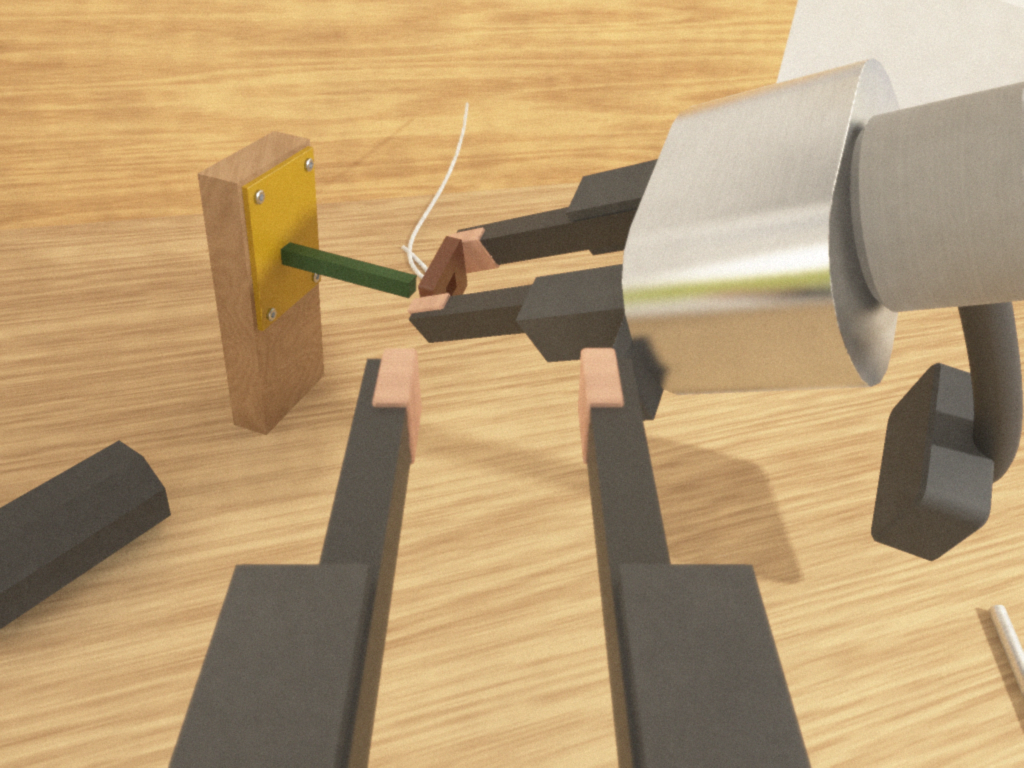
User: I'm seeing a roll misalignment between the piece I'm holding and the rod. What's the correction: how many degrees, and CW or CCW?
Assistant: 21° CW
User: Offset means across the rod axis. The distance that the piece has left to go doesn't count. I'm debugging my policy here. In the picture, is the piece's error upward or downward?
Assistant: Upward
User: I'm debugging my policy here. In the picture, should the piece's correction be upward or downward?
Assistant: Downward
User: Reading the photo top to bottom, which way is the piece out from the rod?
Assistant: Toward the top
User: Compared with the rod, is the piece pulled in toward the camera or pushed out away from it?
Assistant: Pulled in
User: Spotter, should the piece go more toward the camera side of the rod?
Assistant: No
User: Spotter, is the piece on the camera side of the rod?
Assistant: Yes
